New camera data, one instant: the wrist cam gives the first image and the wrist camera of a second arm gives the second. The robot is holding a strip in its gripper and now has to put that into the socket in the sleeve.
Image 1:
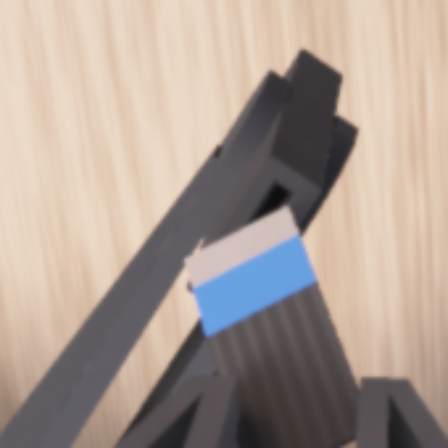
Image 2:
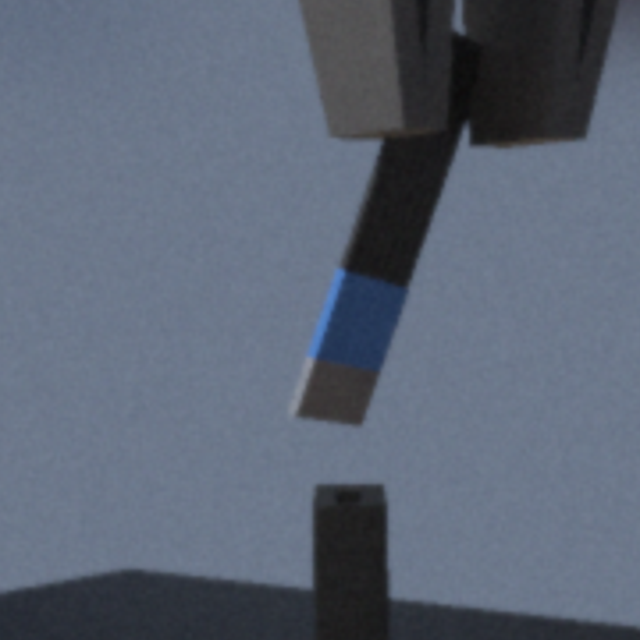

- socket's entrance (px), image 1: [252, 239]
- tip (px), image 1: [237, 235]
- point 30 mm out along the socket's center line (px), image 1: [206, 398]
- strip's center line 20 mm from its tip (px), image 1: [291, 395]
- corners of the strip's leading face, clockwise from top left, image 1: [183, 259], [287, 205], [291, 212], [188, 265]
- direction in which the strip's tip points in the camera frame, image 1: [-0.26, -0.68, 0.69]
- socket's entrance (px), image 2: [349, 494]
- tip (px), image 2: [325, 420]
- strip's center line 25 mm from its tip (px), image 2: [450, 60]
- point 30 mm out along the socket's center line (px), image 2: [342, 37]
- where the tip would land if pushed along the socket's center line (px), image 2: [326, 492]
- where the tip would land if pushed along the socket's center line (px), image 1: [244, 214]
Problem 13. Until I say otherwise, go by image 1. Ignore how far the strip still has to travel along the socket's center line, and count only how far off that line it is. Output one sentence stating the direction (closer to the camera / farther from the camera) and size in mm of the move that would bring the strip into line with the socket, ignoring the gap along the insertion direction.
Move it 2 mm farther from the camera.
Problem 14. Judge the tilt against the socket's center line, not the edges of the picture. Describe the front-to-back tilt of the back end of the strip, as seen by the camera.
Leaning away from the camera
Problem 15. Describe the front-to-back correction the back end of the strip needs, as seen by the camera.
Leaning toward the camera
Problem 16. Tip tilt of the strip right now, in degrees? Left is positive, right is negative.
+19°
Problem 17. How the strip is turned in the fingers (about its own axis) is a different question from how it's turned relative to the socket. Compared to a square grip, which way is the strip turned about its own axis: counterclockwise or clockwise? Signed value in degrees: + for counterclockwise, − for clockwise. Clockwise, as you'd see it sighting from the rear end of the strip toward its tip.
+23
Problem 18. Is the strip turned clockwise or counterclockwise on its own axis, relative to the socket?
clockwise
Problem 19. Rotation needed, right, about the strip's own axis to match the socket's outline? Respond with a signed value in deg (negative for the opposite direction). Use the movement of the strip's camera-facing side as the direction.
-32
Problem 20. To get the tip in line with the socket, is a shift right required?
yes
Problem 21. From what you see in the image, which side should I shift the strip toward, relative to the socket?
The right
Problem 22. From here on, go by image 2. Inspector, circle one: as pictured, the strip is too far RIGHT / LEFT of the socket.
Left
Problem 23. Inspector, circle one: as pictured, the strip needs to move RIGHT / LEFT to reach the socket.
Right
